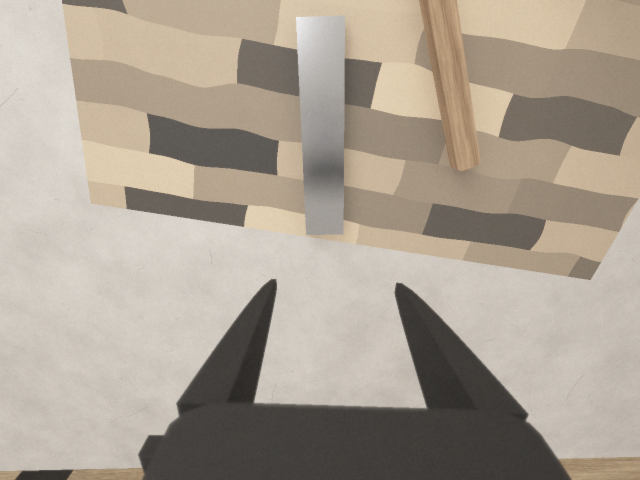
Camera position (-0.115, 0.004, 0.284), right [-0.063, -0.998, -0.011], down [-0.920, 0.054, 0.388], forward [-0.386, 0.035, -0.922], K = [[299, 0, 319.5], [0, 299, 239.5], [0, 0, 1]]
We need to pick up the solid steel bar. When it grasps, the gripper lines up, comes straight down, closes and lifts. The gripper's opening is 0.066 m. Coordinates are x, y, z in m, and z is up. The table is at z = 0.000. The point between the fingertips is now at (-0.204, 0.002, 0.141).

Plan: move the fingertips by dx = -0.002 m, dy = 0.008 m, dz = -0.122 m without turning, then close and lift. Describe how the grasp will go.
The fingers miss it, and close on air.

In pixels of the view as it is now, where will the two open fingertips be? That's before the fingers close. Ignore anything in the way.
(287, 218) and (357, 220)
